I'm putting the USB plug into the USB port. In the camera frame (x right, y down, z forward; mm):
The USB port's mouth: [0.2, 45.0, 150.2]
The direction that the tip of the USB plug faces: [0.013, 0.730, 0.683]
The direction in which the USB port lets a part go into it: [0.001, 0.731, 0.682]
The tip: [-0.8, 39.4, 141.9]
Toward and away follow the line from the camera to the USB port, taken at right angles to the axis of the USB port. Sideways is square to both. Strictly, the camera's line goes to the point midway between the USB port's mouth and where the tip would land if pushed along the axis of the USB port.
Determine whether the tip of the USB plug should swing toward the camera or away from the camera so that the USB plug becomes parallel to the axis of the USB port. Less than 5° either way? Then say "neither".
neither
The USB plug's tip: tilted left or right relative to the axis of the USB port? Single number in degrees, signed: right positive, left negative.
+1
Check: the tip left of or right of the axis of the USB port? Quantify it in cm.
left, 0.09 cm
